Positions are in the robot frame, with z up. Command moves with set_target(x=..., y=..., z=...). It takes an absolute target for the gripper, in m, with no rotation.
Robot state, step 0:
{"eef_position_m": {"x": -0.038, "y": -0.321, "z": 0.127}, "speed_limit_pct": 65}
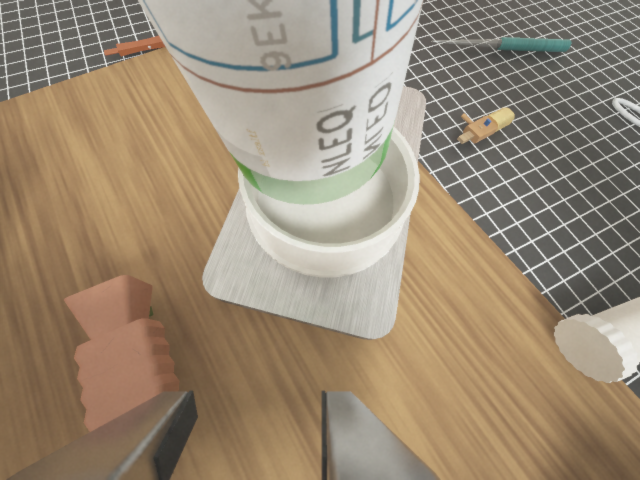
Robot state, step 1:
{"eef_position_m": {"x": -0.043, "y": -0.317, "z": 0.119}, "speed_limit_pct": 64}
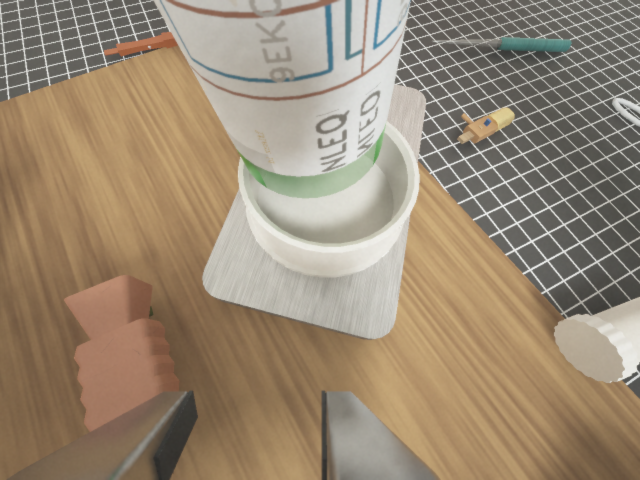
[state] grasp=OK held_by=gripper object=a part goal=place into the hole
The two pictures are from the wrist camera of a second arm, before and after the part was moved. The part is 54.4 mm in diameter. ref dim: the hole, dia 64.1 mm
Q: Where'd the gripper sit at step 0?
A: {"x": -0.038, "y": -0.321, "z": 0.127}

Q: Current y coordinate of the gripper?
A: -0.317 m
